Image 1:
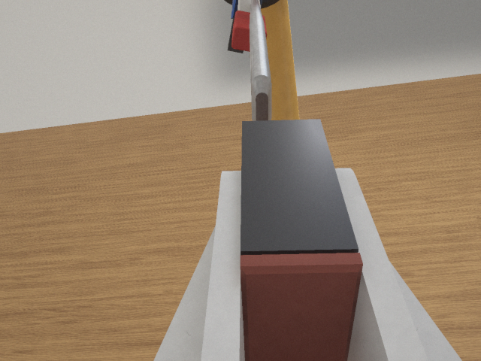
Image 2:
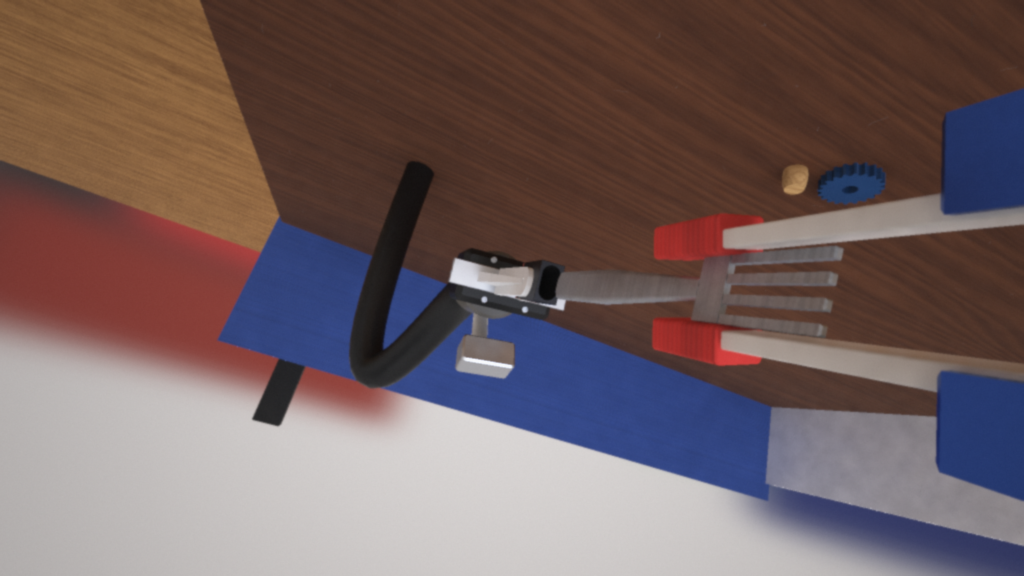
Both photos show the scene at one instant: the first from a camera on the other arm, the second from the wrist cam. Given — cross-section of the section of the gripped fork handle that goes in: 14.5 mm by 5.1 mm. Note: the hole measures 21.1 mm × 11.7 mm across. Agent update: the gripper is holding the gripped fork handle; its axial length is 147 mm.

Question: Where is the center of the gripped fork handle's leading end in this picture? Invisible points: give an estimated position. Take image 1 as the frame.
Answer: [262, 108]
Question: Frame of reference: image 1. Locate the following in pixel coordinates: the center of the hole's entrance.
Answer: [280, 171]
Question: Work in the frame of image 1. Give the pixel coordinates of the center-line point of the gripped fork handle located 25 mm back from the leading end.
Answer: [259, 71]
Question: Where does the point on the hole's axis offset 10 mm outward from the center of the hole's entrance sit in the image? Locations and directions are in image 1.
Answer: [277, 147]
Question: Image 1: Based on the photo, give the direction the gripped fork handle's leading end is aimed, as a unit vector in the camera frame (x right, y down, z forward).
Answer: [-0.01, 0.57, -0.82]
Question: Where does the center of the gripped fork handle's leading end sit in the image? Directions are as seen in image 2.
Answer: [559, 285]
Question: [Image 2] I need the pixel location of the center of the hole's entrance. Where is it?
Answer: [549, 282]
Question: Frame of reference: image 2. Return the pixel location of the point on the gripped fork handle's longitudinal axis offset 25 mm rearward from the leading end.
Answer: [579, 286]
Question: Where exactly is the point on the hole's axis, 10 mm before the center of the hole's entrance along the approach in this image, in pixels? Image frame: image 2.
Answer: [555, 282]
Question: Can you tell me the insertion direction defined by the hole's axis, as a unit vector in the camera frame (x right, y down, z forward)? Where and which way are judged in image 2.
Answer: [-0.26, -0.01, 0.96]
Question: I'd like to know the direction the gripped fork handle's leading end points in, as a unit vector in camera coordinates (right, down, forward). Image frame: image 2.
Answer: [-0.26, -0.01, 0.97]
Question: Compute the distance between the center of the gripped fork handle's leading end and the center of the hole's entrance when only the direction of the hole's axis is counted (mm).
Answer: 24.7
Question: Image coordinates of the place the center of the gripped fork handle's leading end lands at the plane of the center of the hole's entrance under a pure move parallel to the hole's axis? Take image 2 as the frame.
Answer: [544, 285]
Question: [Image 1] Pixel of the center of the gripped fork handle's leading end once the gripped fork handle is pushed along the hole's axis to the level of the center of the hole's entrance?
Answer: [265, 162]
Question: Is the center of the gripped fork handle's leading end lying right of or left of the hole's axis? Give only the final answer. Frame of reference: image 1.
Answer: left
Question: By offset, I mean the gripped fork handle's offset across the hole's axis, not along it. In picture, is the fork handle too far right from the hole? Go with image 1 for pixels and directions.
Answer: No
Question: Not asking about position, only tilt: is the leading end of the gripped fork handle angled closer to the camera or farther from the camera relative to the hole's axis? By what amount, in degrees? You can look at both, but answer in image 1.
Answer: 0°
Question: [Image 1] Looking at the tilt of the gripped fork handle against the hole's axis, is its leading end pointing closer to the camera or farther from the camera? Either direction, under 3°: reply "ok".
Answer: ok
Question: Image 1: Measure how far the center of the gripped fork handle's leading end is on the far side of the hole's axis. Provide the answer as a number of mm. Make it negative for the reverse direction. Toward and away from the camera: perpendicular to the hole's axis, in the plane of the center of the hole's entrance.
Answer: -2.7
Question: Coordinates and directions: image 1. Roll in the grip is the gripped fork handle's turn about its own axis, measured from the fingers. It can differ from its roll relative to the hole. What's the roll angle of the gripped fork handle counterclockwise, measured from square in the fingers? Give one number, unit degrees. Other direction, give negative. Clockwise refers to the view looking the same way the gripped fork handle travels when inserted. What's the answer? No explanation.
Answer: -13
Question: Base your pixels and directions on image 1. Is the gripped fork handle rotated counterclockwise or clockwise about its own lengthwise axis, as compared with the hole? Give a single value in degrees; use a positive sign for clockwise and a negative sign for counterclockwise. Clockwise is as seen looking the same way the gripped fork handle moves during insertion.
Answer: 0
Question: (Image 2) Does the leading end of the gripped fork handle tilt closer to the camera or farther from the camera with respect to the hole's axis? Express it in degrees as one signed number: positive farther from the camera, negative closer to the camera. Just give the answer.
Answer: 0
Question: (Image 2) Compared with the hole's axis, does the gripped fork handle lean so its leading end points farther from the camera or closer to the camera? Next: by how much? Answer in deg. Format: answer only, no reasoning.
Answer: 0°
